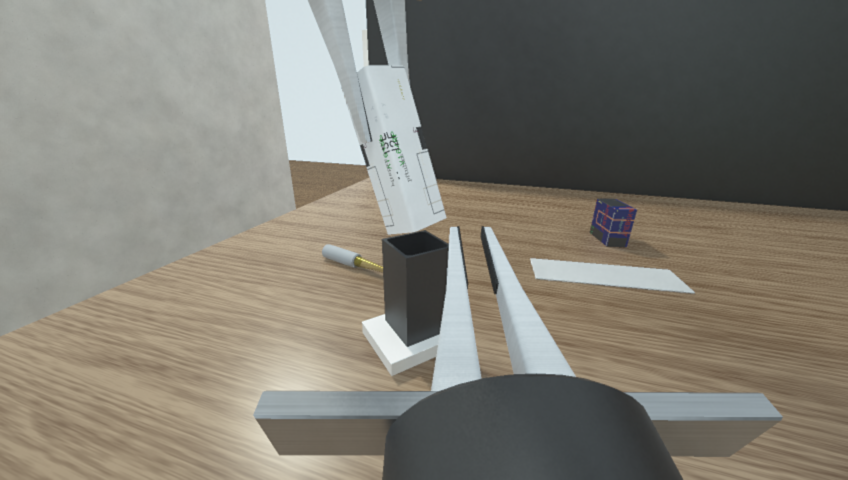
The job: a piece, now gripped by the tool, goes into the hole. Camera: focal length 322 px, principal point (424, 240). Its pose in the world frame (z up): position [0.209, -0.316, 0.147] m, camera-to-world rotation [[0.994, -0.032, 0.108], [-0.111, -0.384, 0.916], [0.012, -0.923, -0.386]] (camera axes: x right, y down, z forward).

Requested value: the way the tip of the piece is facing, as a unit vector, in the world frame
[0.27, -0.21, -0.94]
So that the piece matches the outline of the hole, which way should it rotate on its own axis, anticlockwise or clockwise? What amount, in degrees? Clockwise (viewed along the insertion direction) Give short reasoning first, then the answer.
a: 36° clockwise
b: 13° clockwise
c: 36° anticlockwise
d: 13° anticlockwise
Across its tip, its midline runs from (400, 233) to (432, 219)
Matched to the hole, that would run from (397, 233) to (435, 218)
So it's rolled about 13° anticlockwise
So: b
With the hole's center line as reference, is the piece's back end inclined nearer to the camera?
no
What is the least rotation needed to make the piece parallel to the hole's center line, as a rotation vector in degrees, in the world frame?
[13, 16, 0]
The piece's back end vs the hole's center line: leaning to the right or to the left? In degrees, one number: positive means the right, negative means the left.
-17
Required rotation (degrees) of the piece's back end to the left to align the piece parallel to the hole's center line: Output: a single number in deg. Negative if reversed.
-17
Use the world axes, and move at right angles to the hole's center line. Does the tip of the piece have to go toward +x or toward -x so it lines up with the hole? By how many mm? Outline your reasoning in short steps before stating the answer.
Move to the right ≈ -0.1 mm, along [1.00, -0.09, 0.00]
Move further from the camera ≈ 2.8 mm, along [0.09, 1.00, 0.00]
x: -0.1 × 1.0 + 2.8 × 0.09 = 0.2 mm
So: 0.2 mm +x
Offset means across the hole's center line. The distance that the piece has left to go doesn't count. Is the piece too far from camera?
No
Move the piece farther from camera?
Yes
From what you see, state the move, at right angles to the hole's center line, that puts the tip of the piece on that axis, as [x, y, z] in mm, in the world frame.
[0.2, 2.8, 0.0]
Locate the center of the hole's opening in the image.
(416, 242)
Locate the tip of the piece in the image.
(417, 226)
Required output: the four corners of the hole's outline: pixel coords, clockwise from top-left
(385, 239), (424, 231), (449, 246), (407, 256)
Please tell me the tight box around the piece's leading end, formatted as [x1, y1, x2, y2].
[386, 217, 448, 234]
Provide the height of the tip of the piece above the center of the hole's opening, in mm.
11.7
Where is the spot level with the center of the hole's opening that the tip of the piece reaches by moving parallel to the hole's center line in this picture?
(416, 244)
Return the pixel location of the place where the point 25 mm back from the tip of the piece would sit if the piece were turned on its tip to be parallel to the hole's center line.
(417, 183)
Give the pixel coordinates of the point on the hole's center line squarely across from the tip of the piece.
(416, 224)
